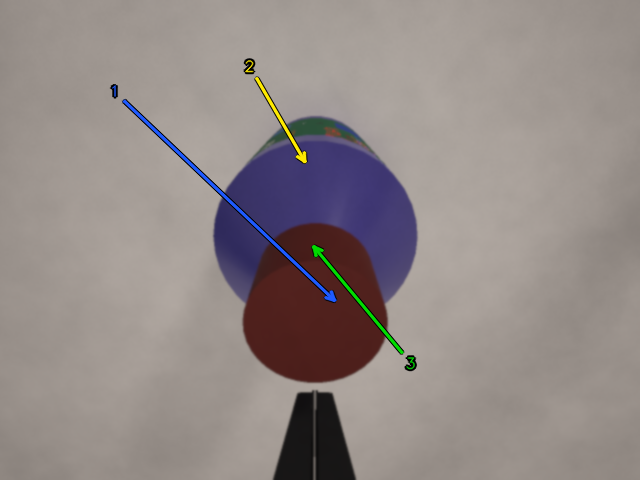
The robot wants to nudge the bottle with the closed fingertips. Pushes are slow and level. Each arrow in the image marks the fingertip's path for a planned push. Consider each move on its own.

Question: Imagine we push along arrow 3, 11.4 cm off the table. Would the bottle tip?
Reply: Yes

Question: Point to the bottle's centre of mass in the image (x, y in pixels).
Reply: [315, 206]

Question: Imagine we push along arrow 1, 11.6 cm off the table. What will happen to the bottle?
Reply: It starts to tip over.
